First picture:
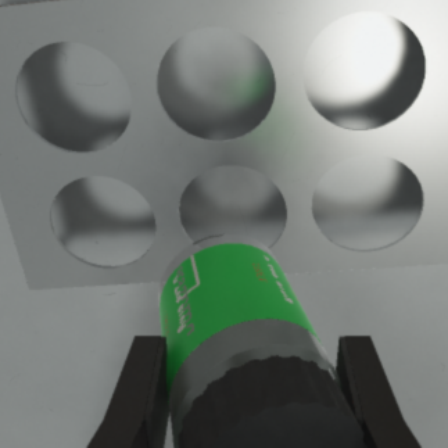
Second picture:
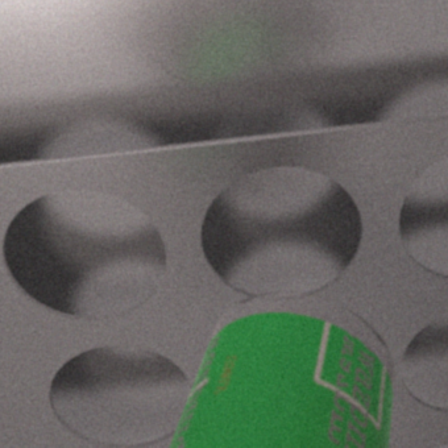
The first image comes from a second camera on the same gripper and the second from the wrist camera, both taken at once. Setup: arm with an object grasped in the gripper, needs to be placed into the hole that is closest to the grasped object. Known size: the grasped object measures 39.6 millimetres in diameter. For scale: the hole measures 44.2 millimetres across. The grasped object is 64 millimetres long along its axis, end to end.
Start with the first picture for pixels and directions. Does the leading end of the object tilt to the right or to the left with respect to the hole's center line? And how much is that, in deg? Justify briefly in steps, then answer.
Leading end at (220, 285)
50 mm back along its center line: (261, 419)
If it were straight, that would be at (200, 436)
The difference has a component of 58.4 px to the right
At about 4.47 px/mm, that's 58.4 / 4.47 = 13.1 mm
Its tail end leans asin(13.1 / 50) = 15° that way, so its leading end points to the left
=> left, 15°
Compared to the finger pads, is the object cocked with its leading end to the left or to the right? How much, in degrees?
left, 14°
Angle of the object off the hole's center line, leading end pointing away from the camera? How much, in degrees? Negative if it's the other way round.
+6
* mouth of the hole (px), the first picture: (232, 214)
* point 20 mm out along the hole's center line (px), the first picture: (229, 243)
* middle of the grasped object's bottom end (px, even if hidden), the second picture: (302, 354)
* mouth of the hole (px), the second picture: (281, 237)
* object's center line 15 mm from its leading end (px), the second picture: (289, 412)
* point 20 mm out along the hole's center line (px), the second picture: (288, 284)
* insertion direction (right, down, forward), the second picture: [-0.04, -0.45, 0.89]
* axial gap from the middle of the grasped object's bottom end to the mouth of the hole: 43.3 mm
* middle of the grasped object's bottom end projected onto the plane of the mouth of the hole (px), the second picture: (286, 237)
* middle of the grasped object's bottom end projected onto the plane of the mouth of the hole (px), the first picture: (229, 214)
